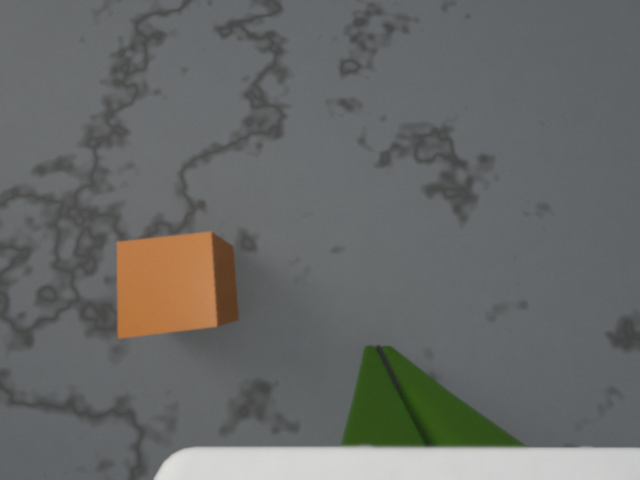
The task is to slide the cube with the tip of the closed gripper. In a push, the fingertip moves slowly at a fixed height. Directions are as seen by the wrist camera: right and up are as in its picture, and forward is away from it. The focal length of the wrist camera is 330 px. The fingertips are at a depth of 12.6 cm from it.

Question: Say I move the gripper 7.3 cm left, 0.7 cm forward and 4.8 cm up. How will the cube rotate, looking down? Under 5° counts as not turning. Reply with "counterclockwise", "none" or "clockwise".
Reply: counterclockwise

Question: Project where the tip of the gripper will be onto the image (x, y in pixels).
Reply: (194, 229)

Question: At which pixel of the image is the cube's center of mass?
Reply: (184, 285)

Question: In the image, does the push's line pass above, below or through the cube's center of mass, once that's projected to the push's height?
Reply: Above it

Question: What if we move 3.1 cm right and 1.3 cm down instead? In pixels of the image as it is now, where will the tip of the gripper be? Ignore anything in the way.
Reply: (458, 387)

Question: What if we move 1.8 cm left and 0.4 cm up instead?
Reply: (330, 344)
